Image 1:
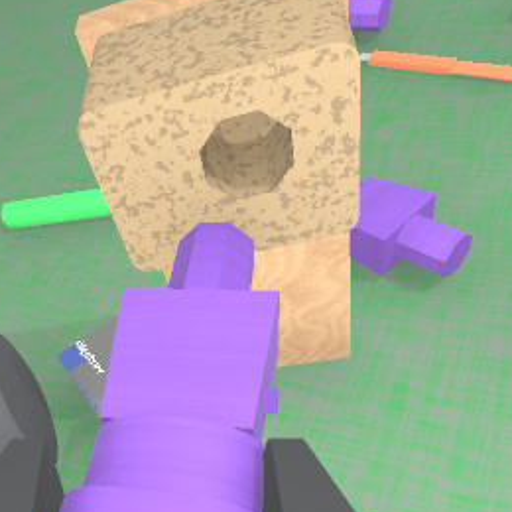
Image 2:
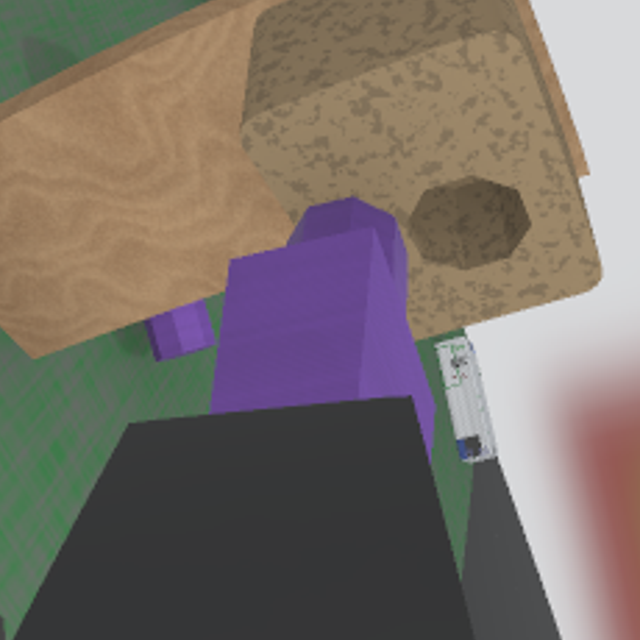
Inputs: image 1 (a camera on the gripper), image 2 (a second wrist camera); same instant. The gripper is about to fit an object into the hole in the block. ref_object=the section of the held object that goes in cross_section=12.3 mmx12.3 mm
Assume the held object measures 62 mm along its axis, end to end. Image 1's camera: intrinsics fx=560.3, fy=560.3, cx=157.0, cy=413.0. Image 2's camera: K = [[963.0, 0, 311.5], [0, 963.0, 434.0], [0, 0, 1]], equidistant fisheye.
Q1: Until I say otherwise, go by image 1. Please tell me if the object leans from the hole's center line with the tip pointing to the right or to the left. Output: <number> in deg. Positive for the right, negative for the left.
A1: 8.7

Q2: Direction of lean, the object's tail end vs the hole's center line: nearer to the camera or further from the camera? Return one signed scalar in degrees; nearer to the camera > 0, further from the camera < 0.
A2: -1.2

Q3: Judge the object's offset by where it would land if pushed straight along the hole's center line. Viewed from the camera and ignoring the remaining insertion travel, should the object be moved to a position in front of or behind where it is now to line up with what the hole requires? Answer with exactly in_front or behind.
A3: in_front

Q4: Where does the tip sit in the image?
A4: (217, 250)

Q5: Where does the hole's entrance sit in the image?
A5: (247, 157)

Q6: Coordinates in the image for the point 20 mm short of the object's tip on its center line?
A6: (199, 343)

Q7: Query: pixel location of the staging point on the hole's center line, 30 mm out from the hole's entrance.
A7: (258, 300)

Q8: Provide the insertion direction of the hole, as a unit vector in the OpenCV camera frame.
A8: [0.04, -0.84, 0.55]

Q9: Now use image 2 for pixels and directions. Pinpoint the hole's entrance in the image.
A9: (468, 224)

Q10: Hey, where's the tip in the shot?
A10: (347, 244)

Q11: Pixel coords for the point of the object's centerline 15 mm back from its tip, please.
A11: (338, 331)

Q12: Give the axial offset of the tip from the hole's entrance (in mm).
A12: 5

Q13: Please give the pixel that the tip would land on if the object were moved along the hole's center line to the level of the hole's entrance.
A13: (347, 214)

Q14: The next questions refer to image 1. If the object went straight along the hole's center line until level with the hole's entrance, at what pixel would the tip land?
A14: (217, 230)

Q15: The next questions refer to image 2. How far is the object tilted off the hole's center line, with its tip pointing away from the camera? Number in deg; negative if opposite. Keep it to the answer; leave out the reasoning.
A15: 8.3

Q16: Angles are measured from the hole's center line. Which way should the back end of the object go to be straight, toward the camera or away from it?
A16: Away from the camera, by 8.3°.

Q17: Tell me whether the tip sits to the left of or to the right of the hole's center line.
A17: left

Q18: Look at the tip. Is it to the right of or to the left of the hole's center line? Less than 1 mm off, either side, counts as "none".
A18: left
